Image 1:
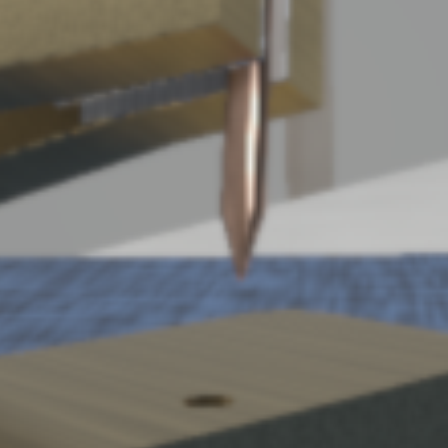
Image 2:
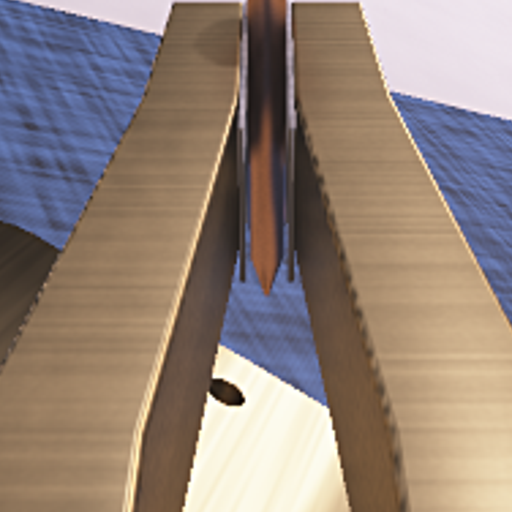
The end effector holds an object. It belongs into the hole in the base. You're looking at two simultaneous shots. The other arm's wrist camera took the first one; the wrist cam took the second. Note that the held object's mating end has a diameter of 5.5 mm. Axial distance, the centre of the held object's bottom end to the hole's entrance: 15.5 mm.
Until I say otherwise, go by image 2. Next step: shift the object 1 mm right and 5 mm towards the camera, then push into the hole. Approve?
Not yet. Swing the object's tail end 21 degrees right and 18 degrees away from the camera, pivoting on its lower end. Then make that move, and push it straight in.
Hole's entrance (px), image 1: (208, 401)
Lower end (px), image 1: (240, 278)
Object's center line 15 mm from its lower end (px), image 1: (244, 161)
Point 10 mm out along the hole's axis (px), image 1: (205, 321)
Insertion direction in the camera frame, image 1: [0.02, 1.00, 0.05]
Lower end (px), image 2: (266, 293)
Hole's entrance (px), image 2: (226, 392)
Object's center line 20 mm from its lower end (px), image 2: (266, 189)
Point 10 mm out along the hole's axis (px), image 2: (252, 340)
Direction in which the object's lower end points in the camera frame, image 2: [0.00, 0.90, 0.44]
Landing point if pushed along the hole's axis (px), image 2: (226, 373)
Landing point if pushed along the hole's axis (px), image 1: (243, 405)
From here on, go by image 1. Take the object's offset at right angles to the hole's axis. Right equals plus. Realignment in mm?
-4 mm
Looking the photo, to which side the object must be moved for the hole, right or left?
Left
